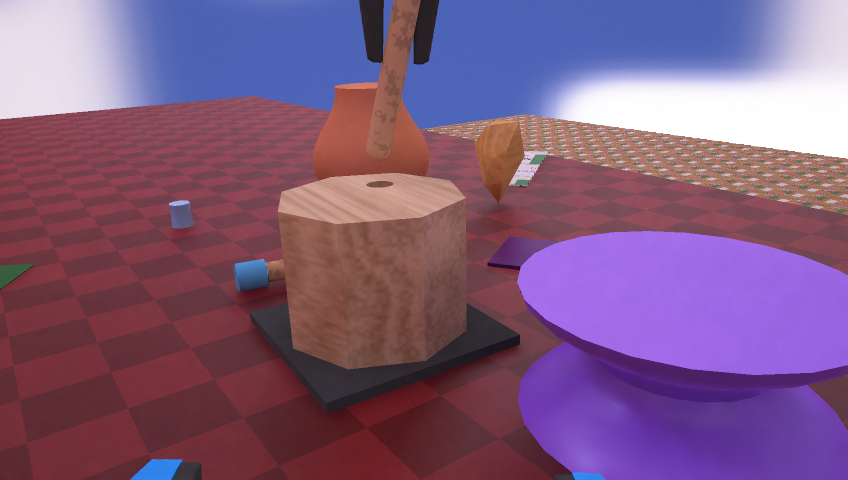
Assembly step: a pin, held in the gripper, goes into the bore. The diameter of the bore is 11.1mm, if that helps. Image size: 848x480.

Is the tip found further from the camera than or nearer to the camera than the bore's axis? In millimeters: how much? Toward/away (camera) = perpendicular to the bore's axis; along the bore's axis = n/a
1.0 mm further
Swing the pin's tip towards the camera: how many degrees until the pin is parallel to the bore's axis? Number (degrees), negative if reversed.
0
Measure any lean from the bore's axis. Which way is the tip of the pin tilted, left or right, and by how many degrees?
Left, 14 degrees
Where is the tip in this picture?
(376, 159)
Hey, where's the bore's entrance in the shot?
(379, 184)
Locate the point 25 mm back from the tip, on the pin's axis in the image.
(388, 97)
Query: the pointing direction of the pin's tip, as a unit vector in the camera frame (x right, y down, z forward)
[-0.21, 0.93, 0.31]
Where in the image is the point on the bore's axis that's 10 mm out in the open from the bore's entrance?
(378, 159)
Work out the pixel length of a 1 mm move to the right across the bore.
2.5
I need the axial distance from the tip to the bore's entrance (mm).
9.8
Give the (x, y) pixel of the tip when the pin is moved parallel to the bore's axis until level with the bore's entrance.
(377, 183)
